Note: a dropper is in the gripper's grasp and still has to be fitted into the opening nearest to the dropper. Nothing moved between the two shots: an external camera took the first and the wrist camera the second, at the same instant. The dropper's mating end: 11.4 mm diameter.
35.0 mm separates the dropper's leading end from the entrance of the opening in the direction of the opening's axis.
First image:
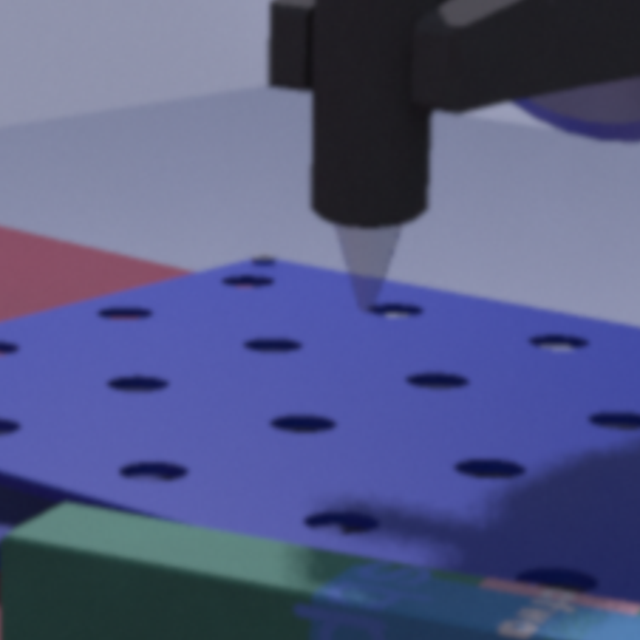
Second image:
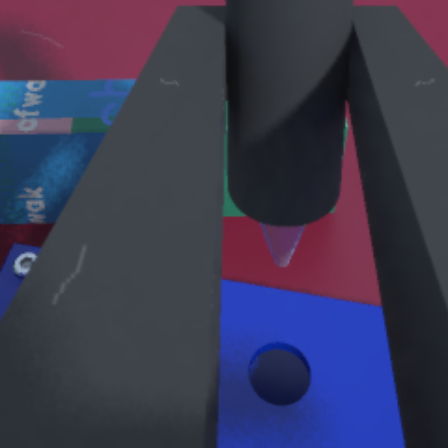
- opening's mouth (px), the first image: [341, 522]
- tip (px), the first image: [366, 310]
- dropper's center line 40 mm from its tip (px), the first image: [373, 57]
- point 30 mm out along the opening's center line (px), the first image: [348, 340]
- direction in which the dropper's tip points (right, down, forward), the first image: [0.06, 0.90, 0.44]
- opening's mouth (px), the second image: [279, 372]
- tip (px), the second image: [281, 261]
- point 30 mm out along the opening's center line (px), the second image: [292, 274]
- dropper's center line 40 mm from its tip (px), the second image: [287, 61]
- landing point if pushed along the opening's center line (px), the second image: [267, 378]
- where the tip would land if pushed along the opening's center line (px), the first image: [357, 523]
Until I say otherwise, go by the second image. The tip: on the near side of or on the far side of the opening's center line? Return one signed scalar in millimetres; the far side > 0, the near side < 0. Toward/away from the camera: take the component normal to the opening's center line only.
-1.5
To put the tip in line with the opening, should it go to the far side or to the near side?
far side
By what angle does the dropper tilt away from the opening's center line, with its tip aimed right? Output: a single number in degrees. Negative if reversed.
4
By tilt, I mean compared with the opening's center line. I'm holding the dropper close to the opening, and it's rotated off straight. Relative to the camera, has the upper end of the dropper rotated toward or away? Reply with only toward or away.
away
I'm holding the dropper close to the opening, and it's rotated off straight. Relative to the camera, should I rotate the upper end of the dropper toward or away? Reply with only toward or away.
toward
